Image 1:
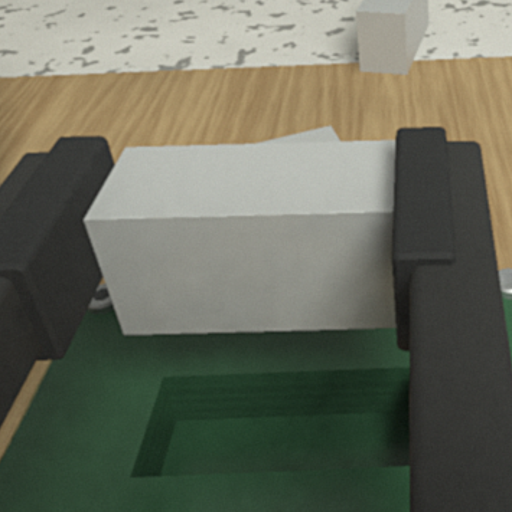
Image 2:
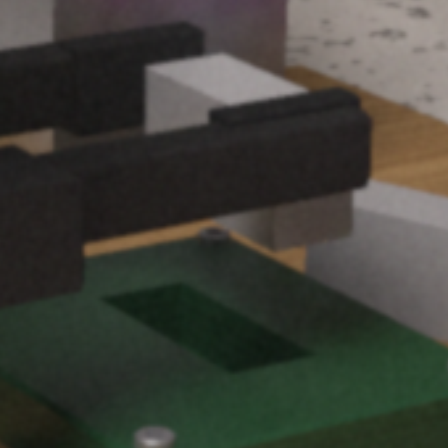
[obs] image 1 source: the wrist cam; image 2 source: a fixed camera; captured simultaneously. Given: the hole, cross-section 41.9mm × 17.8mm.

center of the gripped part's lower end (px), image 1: [271, 290]
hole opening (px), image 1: [281, 418]
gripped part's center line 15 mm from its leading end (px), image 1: [258, 215]
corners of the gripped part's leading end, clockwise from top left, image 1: [157, 256], [402, 250], [401, 327], [124, 335]
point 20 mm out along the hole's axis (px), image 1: [264, 329]
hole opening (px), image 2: [205, 326]
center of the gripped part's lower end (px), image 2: [246, 211]
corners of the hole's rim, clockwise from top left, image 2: [97, 298], [181, 281], [317, 355], [230, 374]
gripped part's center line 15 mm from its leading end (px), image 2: [248, 127]
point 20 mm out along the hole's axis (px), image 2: [208, 216]
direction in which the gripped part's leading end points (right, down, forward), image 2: [-0.02, 0.92, 0.40]
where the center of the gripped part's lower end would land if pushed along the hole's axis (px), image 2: [243, 317]
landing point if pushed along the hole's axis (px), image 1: [286, 375]
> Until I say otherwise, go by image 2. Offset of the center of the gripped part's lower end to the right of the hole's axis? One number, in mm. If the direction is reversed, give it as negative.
6.6
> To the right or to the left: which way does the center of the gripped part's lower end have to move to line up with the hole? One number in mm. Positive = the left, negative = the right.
6.6
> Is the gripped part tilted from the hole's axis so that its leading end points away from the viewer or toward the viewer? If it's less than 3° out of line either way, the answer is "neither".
neither
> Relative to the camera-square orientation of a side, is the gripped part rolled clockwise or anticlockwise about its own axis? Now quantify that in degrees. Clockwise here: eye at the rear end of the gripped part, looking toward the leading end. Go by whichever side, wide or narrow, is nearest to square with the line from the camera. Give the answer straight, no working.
34° anticlockwise
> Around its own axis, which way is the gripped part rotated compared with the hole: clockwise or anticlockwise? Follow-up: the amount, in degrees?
1° clockwise
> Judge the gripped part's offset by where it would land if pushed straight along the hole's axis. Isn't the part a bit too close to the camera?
No
